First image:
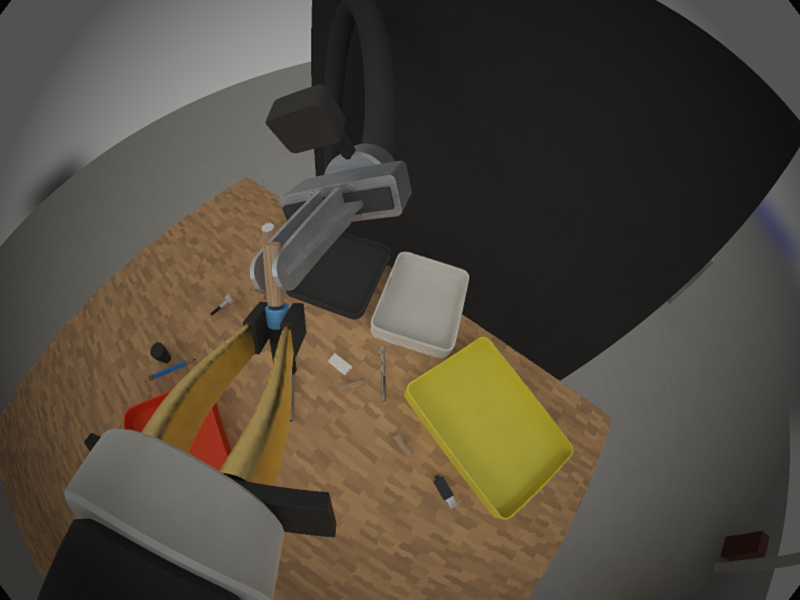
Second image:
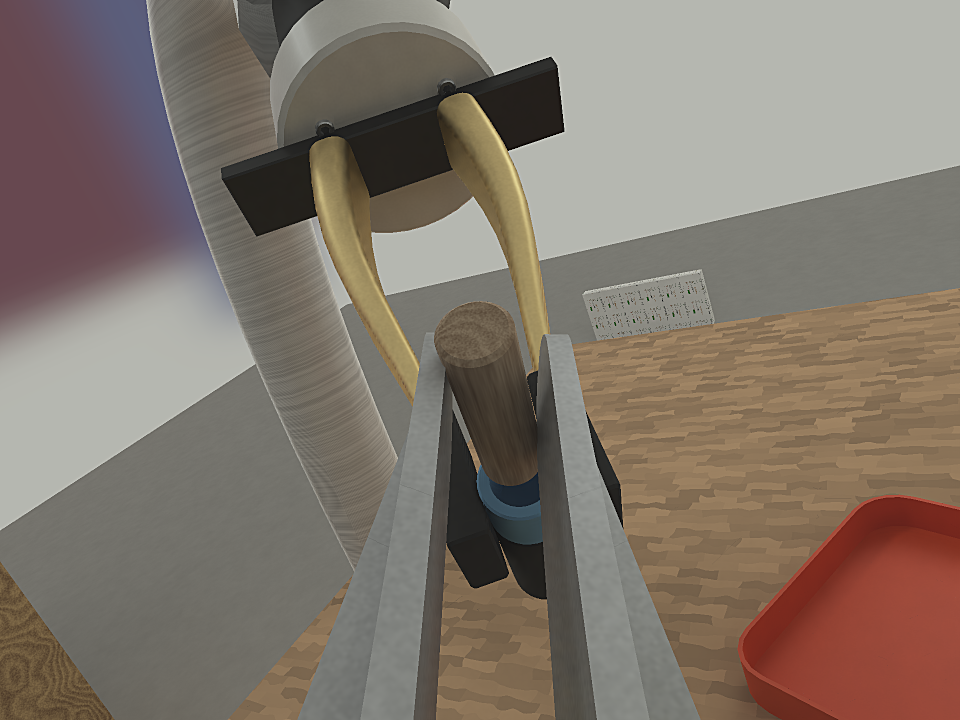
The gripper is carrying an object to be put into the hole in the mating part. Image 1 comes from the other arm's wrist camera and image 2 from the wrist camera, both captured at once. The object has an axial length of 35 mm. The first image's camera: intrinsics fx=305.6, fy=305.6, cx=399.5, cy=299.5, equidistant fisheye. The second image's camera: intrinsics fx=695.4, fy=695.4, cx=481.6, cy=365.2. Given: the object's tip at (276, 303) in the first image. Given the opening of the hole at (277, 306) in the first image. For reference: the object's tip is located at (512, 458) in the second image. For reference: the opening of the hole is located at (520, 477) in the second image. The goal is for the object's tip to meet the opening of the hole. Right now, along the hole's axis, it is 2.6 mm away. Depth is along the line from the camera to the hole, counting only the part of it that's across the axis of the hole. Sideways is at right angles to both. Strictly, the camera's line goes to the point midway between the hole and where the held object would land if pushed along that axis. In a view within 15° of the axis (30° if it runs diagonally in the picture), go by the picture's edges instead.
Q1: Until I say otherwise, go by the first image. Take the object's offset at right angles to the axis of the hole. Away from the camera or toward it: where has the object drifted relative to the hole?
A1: Toward it
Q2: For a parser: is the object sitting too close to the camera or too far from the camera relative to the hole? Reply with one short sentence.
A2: It is too close to the camera.
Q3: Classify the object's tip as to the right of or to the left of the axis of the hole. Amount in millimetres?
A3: 0.5 mm left
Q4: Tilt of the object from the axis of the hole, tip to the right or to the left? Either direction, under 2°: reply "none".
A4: none
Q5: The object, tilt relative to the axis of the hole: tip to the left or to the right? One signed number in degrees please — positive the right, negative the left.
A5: 0.0
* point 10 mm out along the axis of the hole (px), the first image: (275, 290)
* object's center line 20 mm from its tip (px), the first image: (273, 269)
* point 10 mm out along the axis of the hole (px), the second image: (511, 448)
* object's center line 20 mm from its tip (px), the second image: (492, 393)
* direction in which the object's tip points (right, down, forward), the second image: [0.17, 0.56, 0.81]
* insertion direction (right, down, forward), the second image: [0.17, 0.56, 0.81]
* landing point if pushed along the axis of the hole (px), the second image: (514, 465)
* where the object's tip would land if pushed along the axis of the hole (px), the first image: (276, 308)
